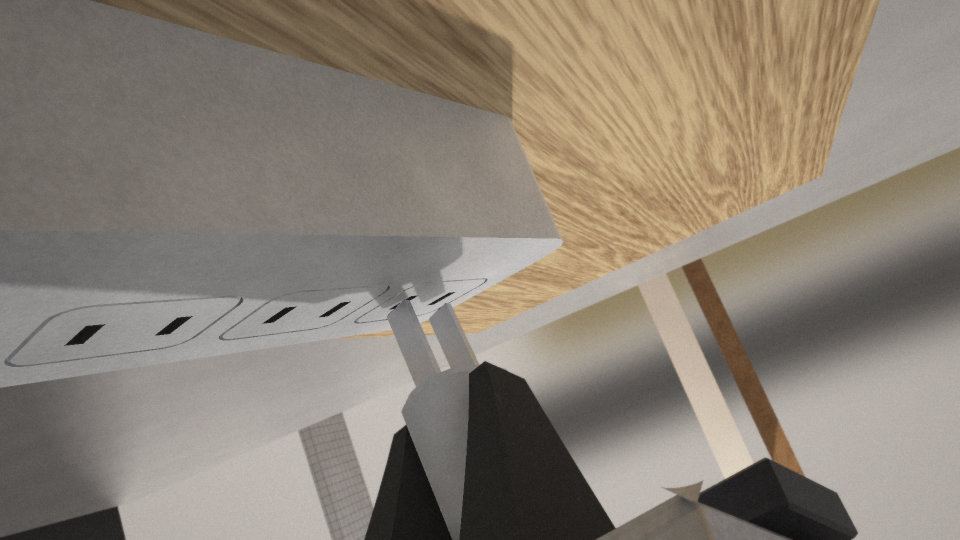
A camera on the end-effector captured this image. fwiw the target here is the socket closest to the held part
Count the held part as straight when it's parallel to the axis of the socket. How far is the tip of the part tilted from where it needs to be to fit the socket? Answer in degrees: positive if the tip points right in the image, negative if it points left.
-3.6°

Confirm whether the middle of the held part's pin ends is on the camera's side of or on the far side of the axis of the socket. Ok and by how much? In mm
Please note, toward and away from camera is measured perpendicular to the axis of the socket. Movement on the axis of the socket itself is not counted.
1.4 mm to the camera's side

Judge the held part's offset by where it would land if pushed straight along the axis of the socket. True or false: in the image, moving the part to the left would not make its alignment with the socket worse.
False

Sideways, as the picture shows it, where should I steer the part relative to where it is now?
Further right

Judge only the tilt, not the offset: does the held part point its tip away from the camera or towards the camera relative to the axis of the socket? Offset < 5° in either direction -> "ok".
away

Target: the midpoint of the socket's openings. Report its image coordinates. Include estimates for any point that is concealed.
(423, 300)

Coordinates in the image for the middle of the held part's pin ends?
(418, 308)

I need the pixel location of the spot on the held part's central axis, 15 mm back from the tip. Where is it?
(445, 368)

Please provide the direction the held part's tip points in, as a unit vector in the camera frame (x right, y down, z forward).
[-0.41, -0.80, 0.44]

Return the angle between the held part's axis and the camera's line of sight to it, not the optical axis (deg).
64.6

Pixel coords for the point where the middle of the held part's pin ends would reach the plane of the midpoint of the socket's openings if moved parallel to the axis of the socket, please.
(416, 301)
